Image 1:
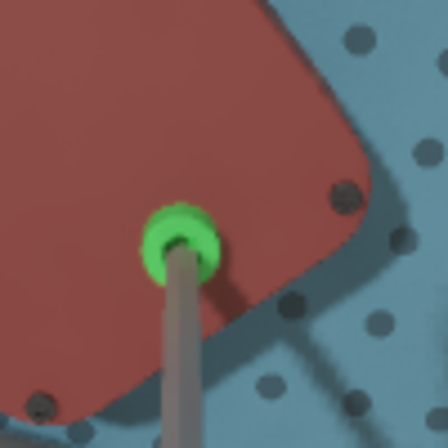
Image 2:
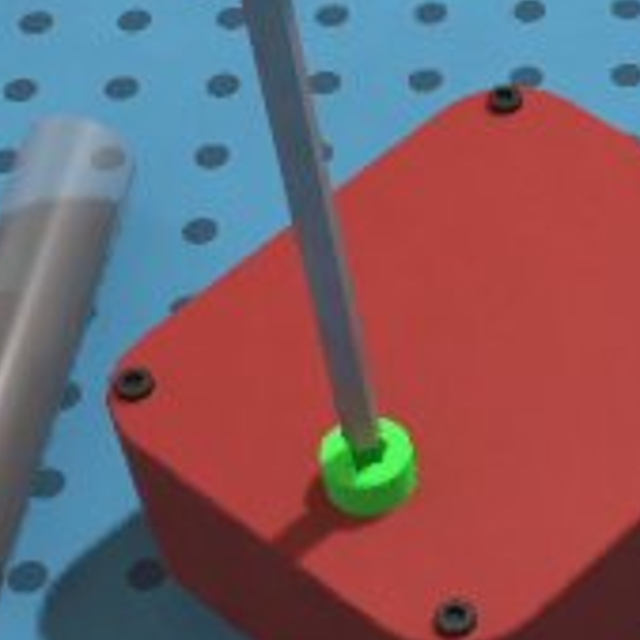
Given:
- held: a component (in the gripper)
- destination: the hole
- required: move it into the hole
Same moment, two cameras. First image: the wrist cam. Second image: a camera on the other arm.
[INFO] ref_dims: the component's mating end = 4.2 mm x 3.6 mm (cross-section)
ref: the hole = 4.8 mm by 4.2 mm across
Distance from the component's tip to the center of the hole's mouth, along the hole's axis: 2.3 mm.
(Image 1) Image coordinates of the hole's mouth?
[180, 254]
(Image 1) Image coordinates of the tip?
[182, 259]
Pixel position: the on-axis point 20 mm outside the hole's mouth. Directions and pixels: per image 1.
[179, 318]
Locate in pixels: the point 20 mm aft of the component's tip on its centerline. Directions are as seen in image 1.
[182, 326]
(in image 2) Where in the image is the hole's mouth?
[364, 449]
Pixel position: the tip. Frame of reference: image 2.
[362, 437]
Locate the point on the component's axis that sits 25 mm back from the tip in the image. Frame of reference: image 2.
[326, 272]
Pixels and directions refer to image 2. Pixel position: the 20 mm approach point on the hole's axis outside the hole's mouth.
[336, 321]
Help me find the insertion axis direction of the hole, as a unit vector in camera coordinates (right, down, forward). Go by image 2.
[0.01, 0.60, 0.80]
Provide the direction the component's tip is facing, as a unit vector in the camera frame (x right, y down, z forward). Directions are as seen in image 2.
[0.02, 0.60, 0.80]
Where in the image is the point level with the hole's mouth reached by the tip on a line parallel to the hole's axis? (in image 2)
[365, 450]
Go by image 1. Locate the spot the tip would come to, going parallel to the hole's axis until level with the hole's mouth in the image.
[182, 253]
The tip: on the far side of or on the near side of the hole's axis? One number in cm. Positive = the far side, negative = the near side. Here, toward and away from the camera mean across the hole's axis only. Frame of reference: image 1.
0.0
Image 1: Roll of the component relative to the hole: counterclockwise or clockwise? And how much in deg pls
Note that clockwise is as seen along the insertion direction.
Can't tell exactly from this view: somewhere between 19.0° clockwise and 11.0° counterclockwise. I'd look again from closer, or from another side.
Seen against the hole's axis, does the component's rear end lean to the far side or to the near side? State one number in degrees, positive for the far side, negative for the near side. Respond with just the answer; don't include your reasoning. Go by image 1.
0.2
